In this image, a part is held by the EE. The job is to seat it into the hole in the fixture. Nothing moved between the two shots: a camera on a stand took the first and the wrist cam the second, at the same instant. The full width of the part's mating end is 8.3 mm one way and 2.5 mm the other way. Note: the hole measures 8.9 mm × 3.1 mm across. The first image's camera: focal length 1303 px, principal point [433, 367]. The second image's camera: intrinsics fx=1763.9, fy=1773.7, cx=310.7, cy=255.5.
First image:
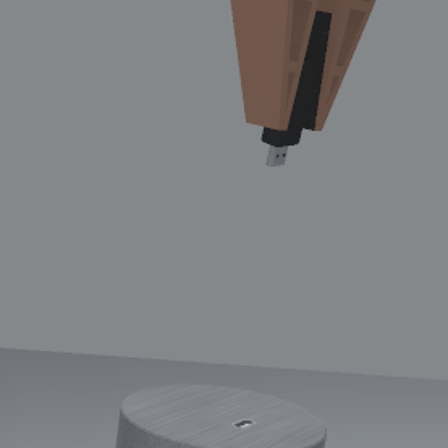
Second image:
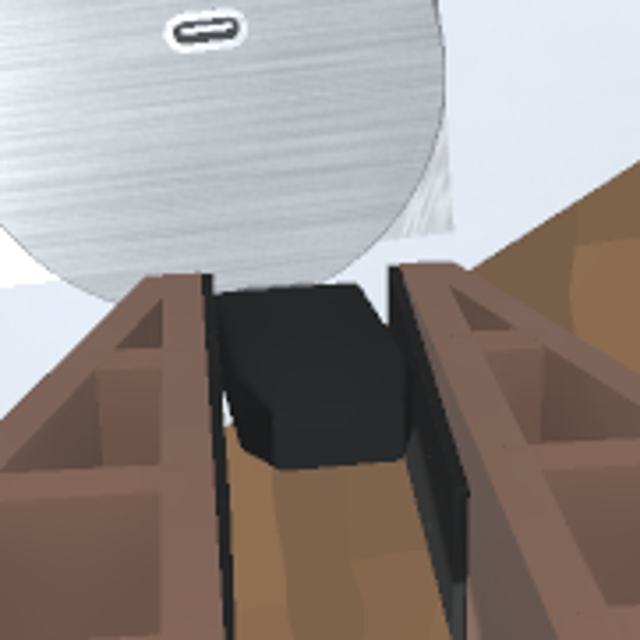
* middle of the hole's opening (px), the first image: [243, 423]
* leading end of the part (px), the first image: [275, 164]
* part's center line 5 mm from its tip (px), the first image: [278, 149]
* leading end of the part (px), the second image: [275, 297]
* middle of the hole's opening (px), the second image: [206, 30]
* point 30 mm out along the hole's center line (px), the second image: [213, 102]
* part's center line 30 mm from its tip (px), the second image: [331, 417]
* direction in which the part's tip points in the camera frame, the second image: [-0.15, -0.27, 0.95]
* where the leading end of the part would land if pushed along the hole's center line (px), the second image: [235, 28]
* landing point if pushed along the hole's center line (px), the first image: [237, 426]

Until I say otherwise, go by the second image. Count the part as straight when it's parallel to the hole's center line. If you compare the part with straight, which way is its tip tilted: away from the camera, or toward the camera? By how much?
Away from the camera, 7 degrees

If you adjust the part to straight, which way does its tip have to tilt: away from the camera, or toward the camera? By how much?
Toward the camera, 7 degrees

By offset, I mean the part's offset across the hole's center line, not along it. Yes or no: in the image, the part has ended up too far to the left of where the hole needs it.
No

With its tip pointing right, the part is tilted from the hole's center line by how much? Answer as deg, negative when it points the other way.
-5

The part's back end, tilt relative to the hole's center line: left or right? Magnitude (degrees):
right, 5 degrees
